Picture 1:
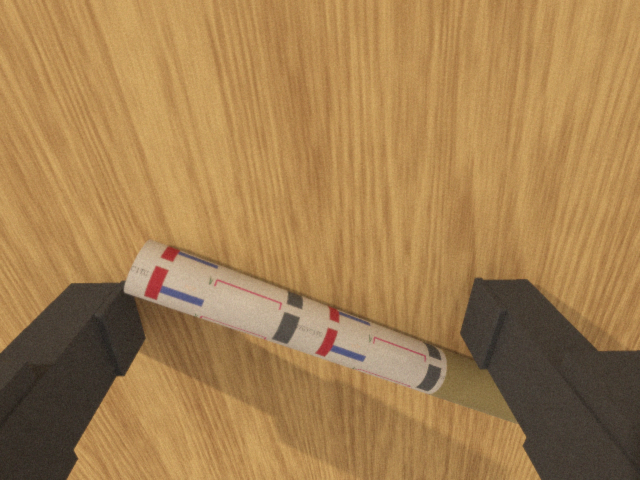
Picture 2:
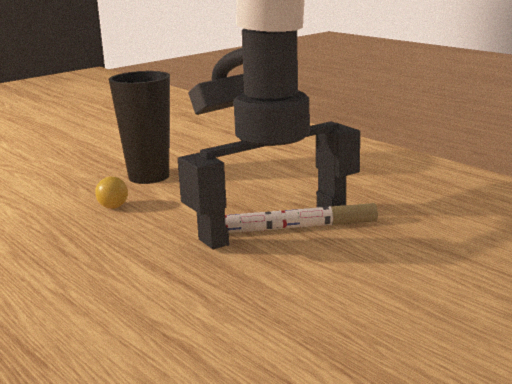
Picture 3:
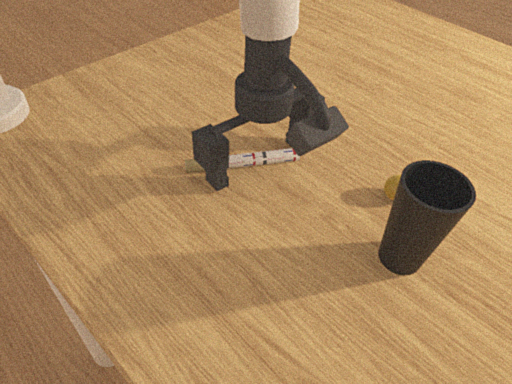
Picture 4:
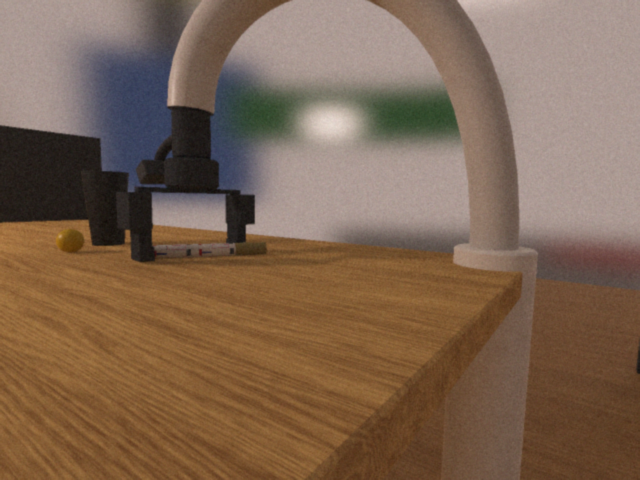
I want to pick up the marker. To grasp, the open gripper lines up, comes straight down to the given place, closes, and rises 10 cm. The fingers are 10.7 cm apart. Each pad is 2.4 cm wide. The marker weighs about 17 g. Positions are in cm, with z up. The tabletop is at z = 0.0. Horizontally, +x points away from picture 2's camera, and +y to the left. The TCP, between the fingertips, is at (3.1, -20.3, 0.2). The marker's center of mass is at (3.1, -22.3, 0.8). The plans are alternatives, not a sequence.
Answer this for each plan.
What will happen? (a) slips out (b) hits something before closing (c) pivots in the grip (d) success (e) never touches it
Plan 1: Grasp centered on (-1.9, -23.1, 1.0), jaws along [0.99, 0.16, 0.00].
b
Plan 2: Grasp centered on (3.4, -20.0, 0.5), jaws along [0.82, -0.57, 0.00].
d
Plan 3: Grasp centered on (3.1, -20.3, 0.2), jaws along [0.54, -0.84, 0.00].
d
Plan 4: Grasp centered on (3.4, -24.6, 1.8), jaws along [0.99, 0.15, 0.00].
e
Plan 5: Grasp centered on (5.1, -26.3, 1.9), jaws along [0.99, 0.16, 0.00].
e
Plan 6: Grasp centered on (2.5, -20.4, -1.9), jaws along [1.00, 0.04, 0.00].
b
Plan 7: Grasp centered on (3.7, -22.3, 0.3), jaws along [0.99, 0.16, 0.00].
d
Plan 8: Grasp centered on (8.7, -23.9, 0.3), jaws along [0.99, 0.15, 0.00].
b
